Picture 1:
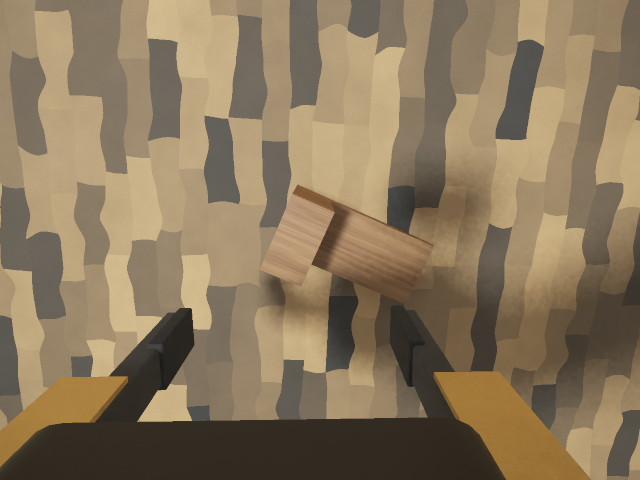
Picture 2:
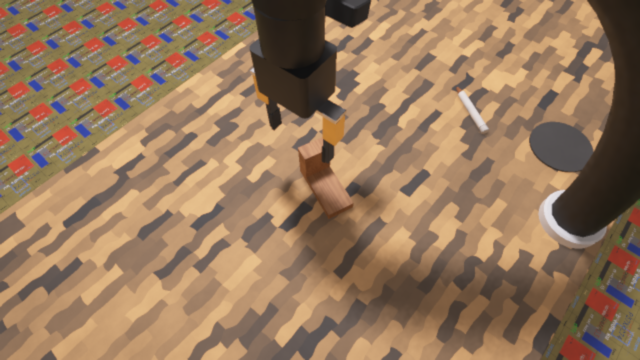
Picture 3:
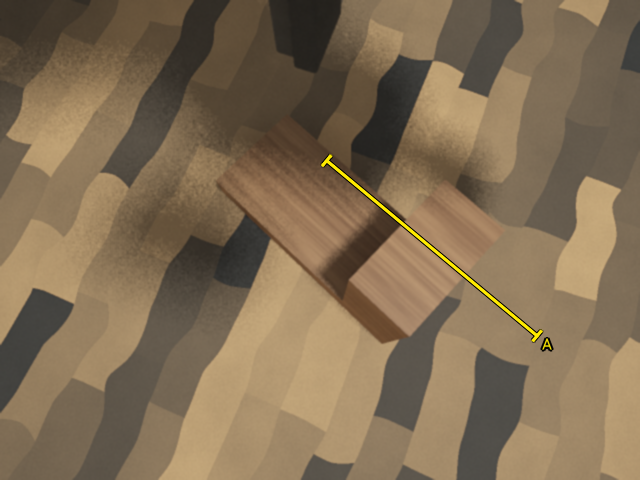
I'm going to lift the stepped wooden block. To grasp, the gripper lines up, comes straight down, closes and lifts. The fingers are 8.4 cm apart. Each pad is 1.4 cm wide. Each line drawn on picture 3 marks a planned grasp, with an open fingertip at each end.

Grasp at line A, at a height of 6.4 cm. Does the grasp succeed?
Yes.
